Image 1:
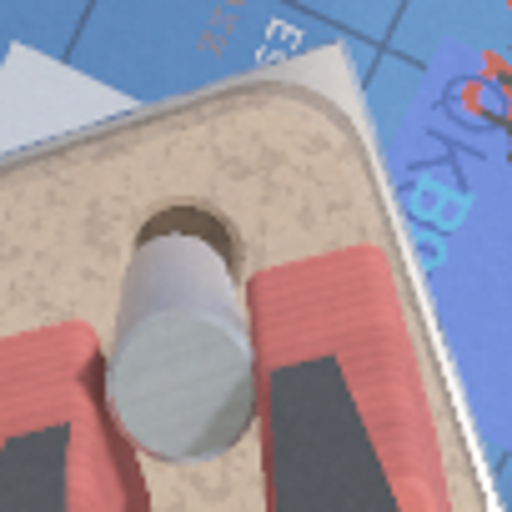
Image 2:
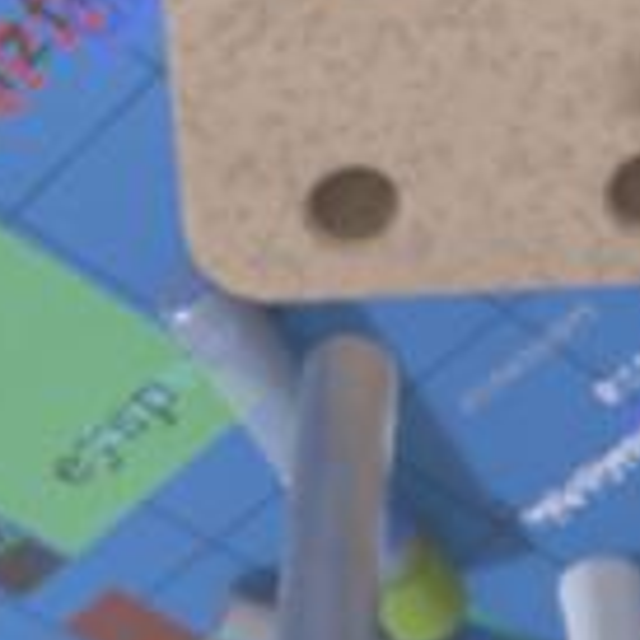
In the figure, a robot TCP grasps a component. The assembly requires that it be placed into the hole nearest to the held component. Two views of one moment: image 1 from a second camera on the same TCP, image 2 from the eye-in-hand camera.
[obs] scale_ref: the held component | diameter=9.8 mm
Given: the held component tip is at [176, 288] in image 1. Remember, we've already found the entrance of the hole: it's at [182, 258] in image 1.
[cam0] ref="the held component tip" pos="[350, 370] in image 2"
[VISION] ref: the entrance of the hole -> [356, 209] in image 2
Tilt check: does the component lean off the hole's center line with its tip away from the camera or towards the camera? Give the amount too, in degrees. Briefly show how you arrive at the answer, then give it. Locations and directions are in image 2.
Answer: If it were straight, the component would be seen about 38° from end-on
It's seen about 39° from end-on
Its tail end leans 39 - 38 = 1° away from the camera, so its tip points towards the camera
Answer: towards, 1 degree
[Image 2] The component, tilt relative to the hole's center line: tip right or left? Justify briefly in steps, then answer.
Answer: Tip at [350, 370]
30 mm back along its center line: [332, 570]
If it were straight, that would be at [362, 565]
The difference has a component of 29.7 px left
At about 10.54 px/mm, that's 29.7 / 10.54 = 2.8 mm
Its tail end leans asin(2.8 / 30) = 5° that way, so its tip points right
Answer: right
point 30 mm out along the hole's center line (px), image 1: [156, 296]
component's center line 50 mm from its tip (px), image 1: [180, 341]
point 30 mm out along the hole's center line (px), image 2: [368, 373]
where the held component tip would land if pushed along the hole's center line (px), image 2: [340, 210]
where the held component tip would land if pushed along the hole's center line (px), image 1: [199, 252]
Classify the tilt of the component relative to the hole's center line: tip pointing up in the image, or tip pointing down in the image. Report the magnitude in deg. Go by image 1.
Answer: down, 3 degrees
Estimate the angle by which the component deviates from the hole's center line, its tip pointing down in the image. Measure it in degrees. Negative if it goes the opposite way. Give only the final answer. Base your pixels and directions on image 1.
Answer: 3
